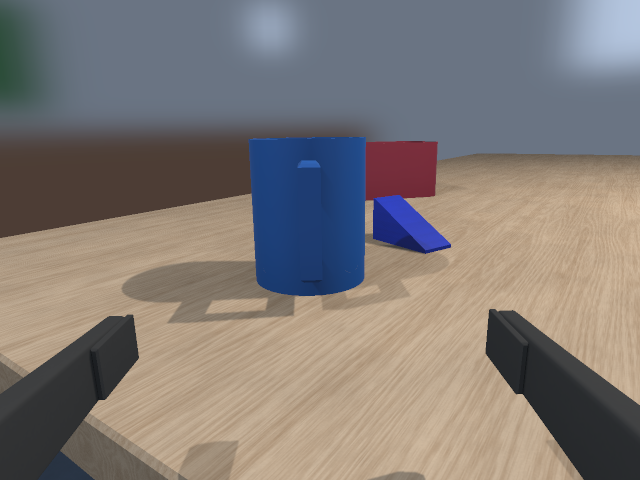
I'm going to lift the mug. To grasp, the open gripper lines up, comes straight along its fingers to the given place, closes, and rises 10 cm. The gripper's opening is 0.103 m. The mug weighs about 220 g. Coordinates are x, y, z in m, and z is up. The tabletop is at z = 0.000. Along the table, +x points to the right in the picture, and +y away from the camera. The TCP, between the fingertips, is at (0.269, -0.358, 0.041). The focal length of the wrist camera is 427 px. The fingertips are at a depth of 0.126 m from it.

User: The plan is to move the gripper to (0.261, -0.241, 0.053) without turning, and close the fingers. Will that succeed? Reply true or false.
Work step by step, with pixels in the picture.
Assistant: Open fingertips: (207, 218) and (393, 215)
Their height above the table: 0.053 m
Way in: clear.
The fingers overlap it by 0.010 m from their tips.
Width at the pads: 0.011 m
Once gripped, the pads press on it head-on.
Weight: about 220 g
Center of mass: (309, 220)
The pads can hold that.
Answer: true

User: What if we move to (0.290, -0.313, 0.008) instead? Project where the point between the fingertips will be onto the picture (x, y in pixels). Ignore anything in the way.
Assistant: (365, 357)

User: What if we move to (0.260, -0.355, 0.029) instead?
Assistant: (282, 367)

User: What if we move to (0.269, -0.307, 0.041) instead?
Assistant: (313, 277)

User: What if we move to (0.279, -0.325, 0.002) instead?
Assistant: (342, 387)

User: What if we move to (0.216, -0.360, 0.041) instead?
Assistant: (127, 340)

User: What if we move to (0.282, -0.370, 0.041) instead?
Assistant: (359, 354)

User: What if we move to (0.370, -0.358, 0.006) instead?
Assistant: (636, 432)
